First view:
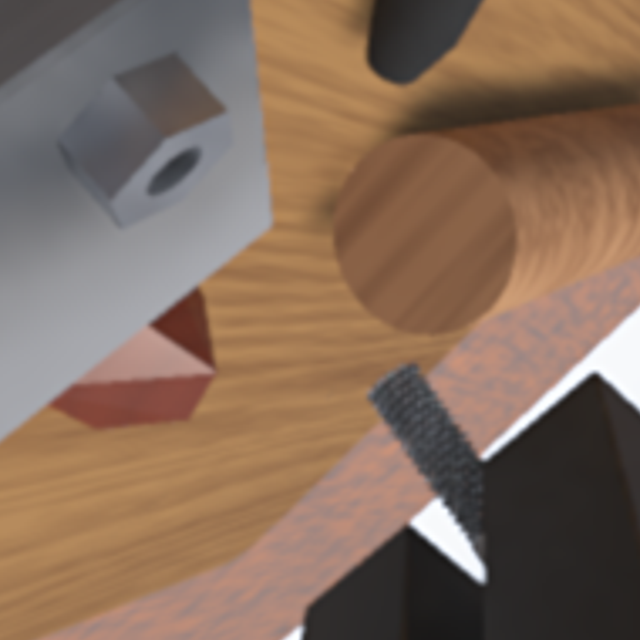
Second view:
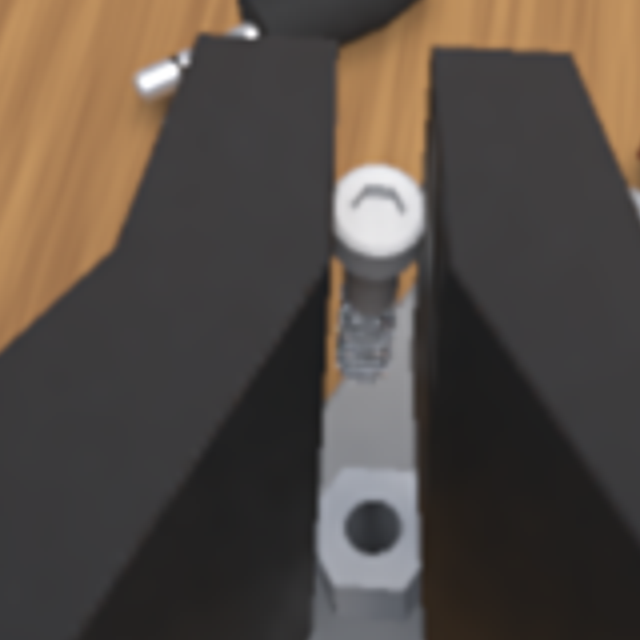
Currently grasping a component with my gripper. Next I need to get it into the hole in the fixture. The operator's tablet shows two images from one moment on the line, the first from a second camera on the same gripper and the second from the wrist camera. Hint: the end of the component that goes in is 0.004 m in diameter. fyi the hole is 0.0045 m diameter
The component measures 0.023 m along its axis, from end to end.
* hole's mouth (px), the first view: (174, 171)
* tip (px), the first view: (391, 379)
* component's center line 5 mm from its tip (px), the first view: (435, 443)
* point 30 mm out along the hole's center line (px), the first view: (490, 526)
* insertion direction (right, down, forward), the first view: [-0.67, -0.72, 0.21]
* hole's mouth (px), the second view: (373, 527)
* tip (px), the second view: (362, 359)
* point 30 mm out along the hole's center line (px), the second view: (357, 319)
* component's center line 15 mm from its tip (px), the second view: (372, 266)
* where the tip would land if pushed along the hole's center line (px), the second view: (372, 484)
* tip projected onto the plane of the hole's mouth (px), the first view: (202, 168)

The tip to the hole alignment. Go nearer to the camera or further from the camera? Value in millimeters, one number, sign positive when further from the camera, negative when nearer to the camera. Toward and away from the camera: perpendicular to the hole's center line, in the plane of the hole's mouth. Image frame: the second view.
-3.4

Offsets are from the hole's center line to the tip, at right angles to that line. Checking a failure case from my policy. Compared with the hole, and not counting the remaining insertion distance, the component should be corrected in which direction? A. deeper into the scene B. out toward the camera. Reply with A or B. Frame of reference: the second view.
B

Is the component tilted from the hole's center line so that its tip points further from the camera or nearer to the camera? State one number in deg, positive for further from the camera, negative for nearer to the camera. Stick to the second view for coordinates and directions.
+7
